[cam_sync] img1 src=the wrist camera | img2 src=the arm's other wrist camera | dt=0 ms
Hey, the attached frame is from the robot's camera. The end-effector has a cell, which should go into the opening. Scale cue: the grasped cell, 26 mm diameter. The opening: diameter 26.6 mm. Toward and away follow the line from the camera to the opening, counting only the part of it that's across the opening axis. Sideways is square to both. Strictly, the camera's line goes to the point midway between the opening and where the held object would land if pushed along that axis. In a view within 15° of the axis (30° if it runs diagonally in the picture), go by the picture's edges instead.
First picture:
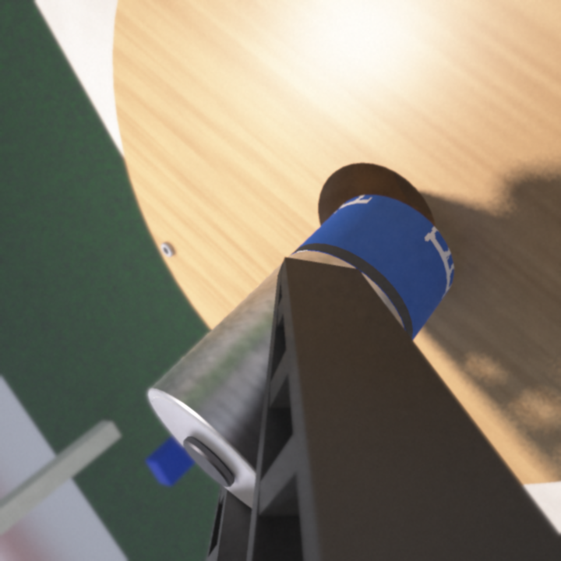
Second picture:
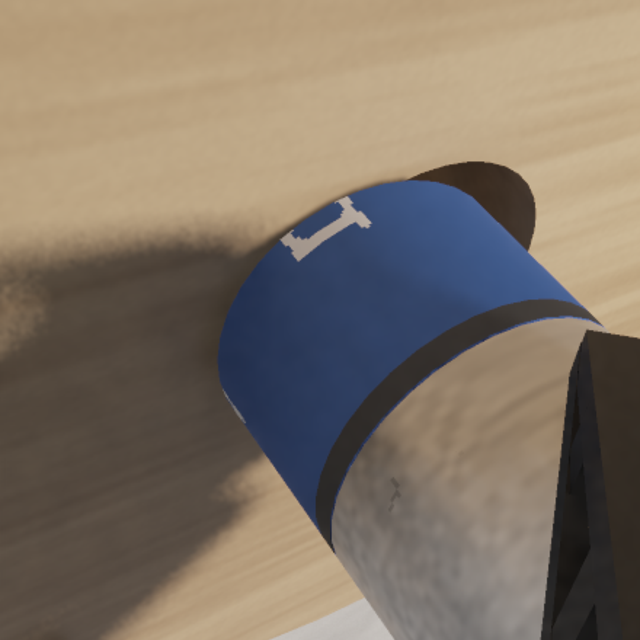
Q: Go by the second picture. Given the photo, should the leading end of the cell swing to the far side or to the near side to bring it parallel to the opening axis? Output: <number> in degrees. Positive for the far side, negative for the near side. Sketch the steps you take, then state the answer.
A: If it were straight, the cell would be seen about 58° from end-on
It's seen about 50° from end-on
Its rear end leans 58 - 50 = 8° to the near side, so its leading end points to the far side
Final answer: -8
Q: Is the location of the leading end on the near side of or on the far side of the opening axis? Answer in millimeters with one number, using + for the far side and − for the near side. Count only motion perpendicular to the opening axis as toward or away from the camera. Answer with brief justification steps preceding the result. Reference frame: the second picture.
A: The second picture: leading end at (366,314), opening at (412,285)
The first picture: leading end at (389,252), opening at (372,227)
Let g be the gap along the axis, d the offset away from the second picture's camera, and s the offset to the right in the second picture
s ≈ -4.5 mm
In the second picture it looks -0.6 mm out along the axis: 0.85 g + 0.52 d + 0.01 s = -0.6
In the first picture it looks 0.7 mm out along the axis: 0.66 g - 0.52 d + 0.54 s = 0.7
Solving: g = 1.7 mm, d = -3.9 mm
Final answer: -3.9
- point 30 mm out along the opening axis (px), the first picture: (277,309)
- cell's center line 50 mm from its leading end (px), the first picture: (211,457)
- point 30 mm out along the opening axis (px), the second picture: (629,546)
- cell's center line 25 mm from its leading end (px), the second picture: (544,523)
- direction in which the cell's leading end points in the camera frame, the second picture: [-0.60, -0.62, 0.50]
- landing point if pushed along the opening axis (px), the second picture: (355,299)
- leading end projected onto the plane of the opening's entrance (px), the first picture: (394,248)
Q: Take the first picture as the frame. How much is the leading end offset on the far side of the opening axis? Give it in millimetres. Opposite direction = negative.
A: -0.3
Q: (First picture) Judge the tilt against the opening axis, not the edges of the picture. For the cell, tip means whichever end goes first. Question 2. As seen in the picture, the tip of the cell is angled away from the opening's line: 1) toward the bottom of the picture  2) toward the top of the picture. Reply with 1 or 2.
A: 2
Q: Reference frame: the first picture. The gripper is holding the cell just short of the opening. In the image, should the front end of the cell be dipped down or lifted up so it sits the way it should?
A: down
